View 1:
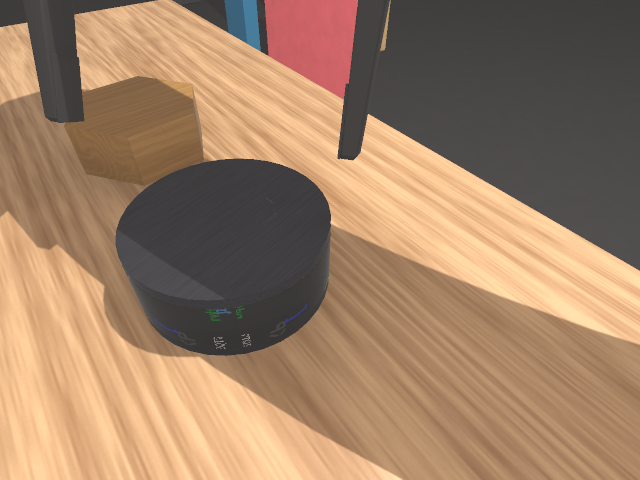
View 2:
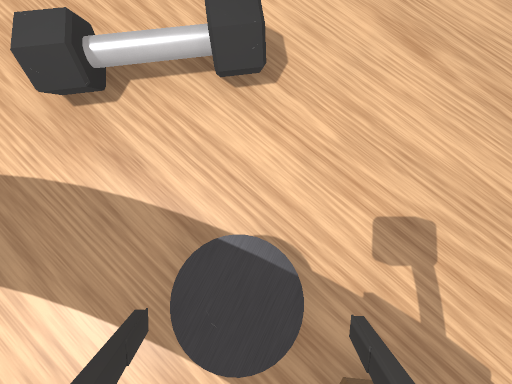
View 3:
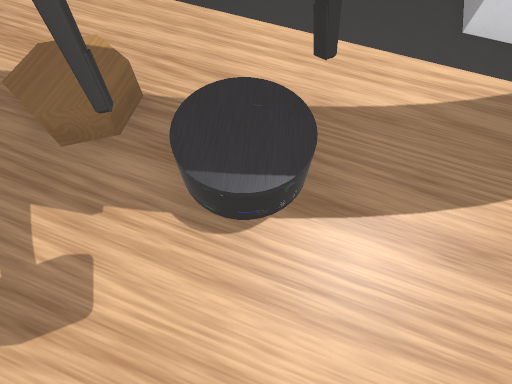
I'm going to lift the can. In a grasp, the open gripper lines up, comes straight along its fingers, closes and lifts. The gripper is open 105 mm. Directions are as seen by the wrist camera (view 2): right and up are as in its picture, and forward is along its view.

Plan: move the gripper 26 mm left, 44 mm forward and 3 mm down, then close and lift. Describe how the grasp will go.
A finger hits the can on the way in.

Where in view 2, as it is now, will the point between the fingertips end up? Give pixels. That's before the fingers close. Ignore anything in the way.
[213, 297]
